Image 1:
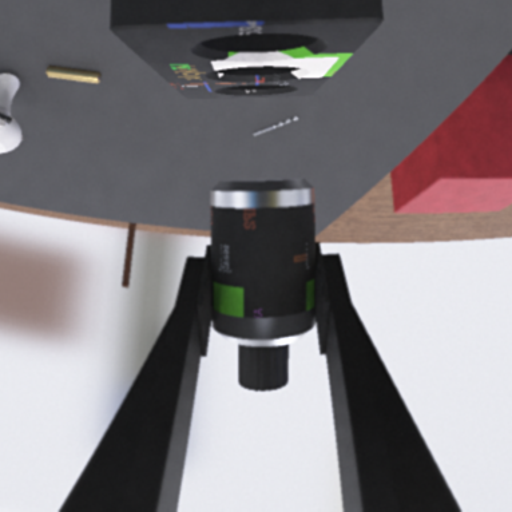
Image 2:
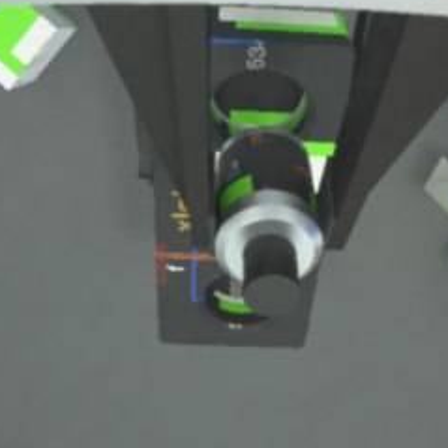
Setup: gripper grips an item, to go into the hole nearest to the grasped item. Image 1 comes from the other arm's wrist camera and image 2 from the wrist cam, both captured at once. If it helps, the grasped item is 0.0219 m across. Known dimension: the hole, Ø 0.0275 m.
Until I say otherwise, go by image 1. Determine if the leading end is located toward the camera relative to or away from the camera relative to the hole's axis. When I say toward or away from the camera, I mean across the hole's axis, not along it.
Toward
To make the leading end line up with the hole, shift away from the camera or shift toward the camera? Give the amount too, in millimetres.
Away, 5.4 mm
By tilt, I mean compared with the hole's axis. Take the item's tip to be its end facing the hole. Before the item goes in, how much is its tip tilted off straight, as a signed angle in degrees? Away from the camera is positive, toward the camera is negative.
+2°
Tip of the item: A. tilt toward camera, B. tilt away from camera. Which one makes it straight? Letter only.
A
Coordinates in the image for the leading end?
x=262, y=180
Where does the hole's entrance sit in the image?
x=259, y=49
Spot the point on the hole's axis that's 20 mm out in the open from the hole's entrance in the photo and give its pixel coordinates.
x=262, y=137
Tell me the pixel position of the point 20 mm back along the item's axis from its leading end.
x=263, y=272
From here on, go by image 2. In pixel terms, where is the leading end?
x=263, y=160
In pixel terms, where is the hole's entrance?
x=259, y=115
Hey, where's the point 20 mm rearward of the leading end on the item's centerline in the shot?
x=266, y=212
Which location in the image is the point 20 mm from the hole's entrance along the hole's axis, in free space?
x=261, y=157
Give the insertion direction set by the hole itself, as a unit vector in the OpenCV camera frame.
[0.01, -0.65, 0.76]
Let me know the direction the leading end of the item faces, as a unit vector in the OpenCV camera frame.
[0.00, -0.63, 0.78]
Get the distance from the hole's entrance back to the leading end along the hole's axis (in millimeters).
29.2 mm
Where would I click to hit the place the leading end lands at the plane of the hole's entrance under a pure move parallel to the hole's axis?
x=259, y=98
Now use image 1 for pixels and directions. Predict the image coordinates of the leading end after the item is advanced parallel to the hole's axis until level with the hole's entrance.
x=258, y=44
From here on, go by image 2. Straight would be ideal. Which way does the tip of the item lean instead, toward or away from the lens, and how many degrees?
Away from the lens, 2°
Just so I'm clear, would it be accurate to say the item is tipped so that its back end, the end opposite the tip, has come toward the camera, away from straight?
Yes
